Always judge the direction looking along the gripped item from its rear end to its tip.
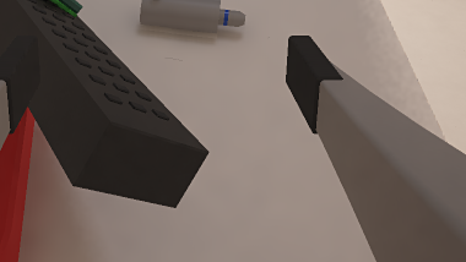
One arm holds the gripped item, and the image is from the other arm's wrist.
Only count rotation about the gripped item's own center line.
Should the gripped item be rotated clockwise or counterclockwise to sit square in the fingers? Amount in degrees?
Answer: Counterclockwise, 13 deg
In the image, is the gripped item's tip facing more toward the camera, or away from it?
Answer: Toward
